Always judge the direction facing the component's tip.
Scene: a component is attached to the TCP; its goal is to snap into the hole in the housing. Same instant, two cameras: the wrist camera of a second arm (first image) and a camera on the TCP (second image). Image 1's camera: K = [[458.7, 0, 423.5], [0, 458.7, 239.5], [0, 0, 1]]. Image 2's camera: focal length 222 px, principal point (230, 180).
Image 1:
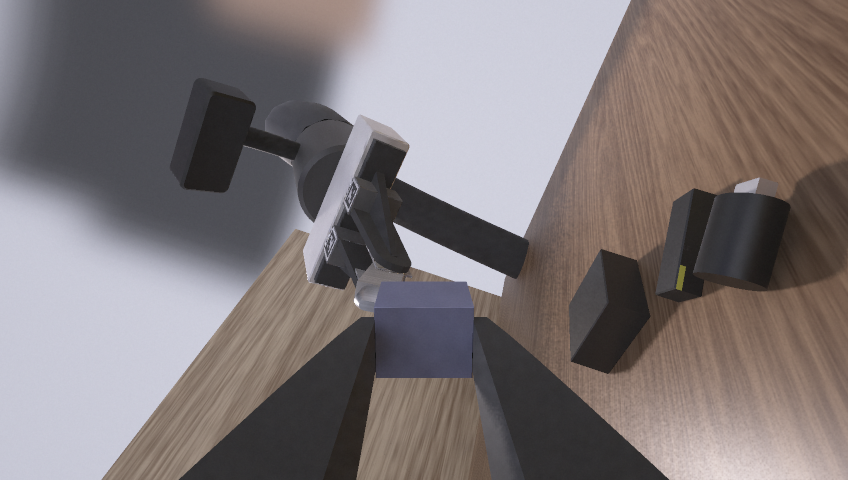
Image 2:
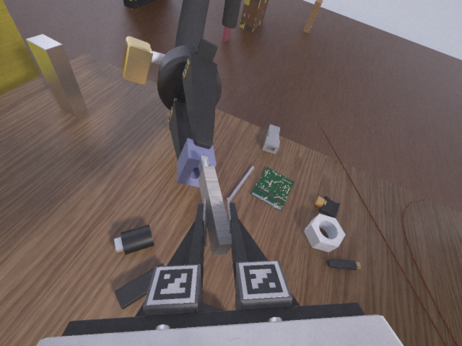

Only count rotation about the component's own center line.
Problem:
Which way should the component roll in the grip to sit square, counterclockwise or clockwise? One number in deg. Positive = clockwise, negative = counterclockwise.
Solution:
15
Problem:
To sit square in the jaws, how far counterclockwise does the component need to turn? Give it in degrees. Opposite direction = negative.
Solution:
-15
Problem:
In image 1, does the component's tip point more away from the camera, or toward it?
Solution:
toward
